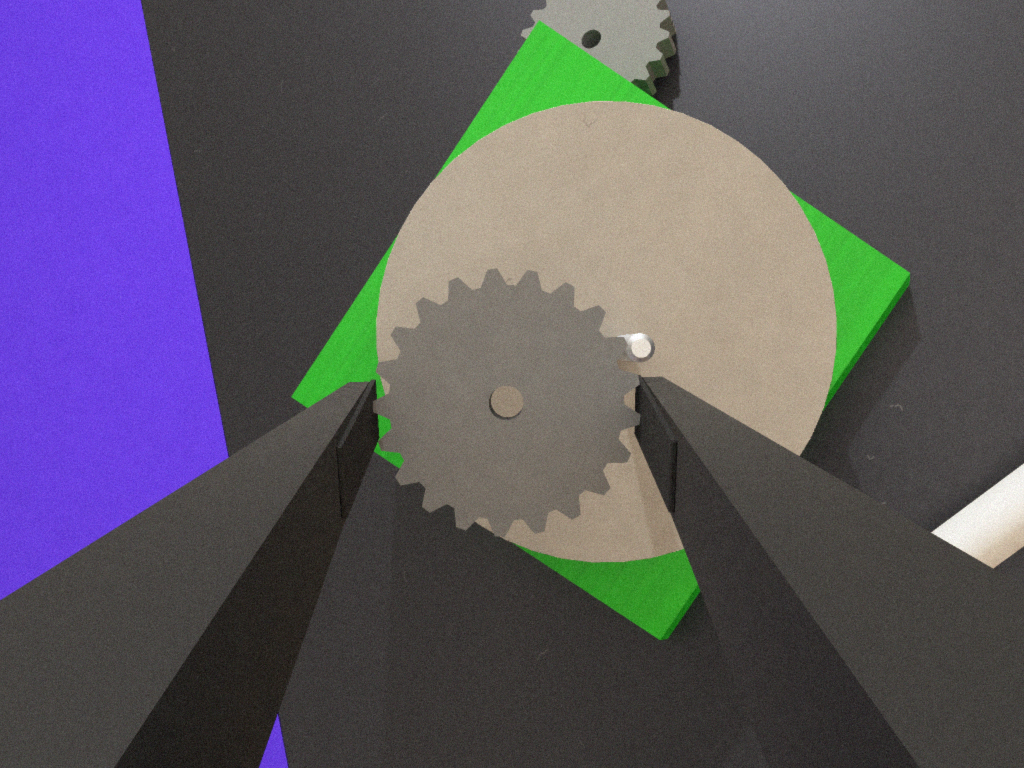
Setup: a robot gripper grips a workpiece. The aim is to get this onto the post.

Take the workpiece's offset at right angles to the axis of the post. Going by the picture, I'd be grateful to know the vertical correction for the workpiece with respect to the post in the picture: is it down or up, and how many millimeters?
Up, 10.2 mm

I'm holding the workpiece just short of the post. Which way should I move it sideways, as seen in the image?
Right.

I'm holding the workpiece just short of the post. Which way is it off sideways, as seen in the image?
Left.

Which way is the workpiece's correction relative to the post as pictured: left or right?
Right
